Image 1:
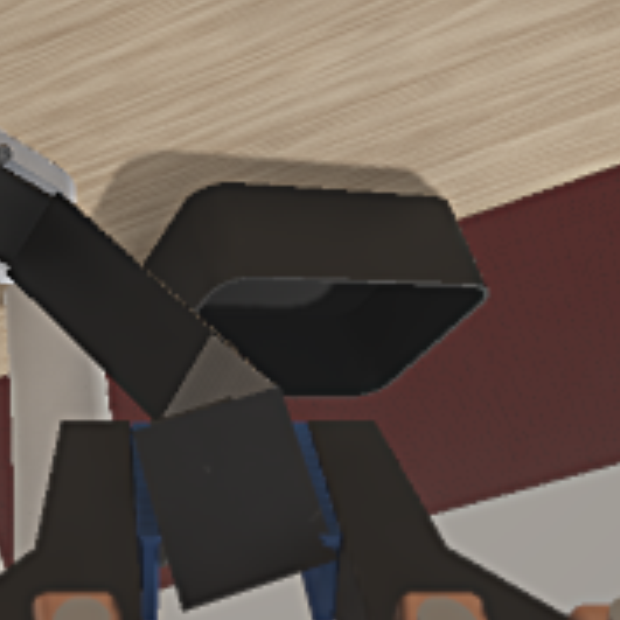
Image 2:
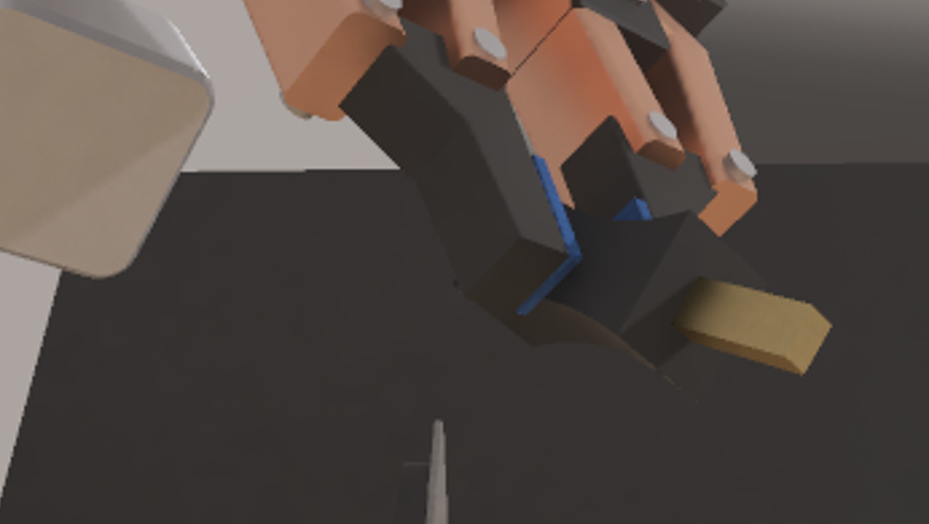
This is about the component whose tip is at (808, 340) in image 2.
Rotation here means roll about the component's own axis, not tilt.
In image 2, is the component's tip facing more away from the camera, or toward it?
toward

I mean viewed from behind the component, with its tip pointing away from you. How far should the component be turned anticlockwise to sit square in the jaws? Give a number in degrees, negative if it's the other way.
-16

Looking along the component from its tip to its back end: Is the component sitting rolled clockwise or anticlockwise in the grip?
clockwise
